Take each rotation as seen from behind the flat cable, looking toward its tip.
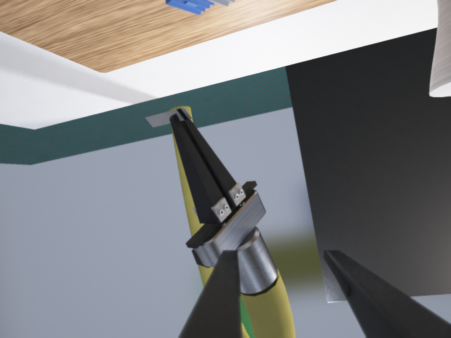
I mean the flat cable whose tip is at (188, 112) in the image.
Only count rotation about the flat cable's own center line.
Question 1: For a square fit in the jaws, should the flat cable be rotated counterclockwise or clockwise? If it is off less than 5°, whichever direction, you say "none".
counterclockwise
